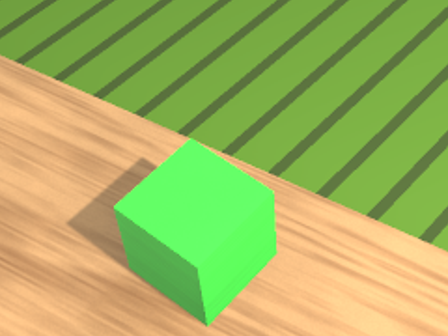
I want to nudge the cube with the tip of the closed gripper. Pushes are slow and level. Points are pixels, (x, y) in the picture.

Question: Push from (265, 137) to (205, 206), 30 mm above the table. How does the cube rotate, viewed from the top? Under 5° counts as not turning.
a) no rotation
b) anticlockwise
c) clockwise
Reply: a
